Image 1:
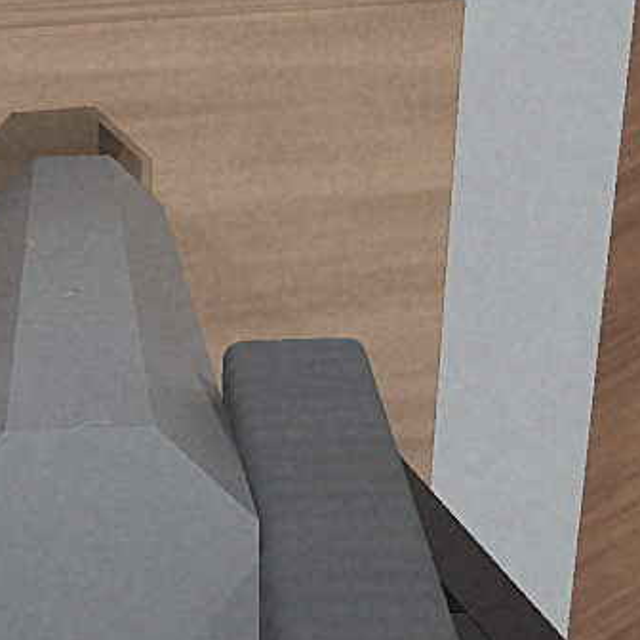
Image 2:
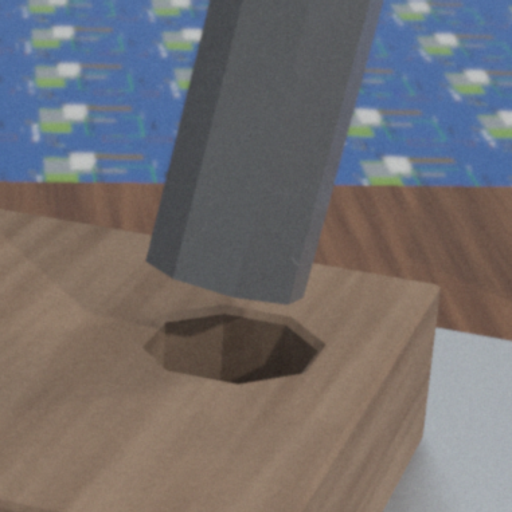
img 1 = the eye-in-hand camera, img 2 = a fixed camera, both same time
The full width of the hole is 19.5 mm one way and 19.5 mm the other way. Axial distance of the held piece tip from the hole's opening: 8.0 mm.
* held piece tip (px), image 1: (74, 243)
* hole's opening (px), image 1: (55, 207)
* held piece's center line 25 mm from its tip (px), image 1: (76, 313)
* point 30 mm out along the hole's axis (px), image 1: (139, 315)
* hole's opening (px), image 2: (230, 342)
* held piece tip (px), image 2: (224, 279)
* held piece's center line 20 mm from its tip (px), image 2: (267, 114)
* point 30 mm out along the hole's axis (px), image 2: (246, 101)
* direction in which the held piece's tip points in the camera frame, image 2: [-0.24, 0.94, 0.25]
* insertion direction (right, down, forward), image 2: [-0.05, 0.89, 0.44]
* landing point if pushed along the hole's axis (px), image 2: (221, 340)
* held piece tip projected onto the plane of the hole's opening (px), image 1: (55, 218)
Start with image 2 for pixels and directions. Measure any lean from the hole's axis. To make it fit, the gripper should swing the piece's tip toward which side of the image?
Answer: Right
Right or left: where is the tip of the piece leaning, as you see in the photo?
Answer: left
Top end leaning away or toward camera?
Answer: away
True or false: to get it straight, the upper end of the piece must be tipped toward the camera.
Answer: True
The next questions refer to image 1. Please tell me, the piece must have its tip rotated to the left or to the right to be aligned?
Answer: To the left.
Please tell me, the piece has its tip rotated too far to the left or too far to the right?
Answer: Too far to the right.
